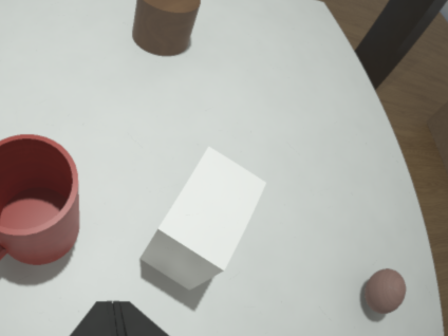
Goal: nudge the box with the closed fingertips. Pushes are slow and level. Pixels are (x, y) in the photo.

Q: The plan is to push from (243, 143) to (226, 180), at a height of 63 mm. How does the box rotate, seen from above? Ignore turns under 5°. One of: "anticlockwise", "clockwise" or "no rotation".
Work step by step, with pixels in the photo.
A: In the photo, it goes mostly down.
The center of mass is at (199, 223). Projected to the push's height, it's at (211, 210).
The push's line passes through the center of mass.
Pushing down, through the center of mass, slides it with almost no turn.
Answer: no rotation
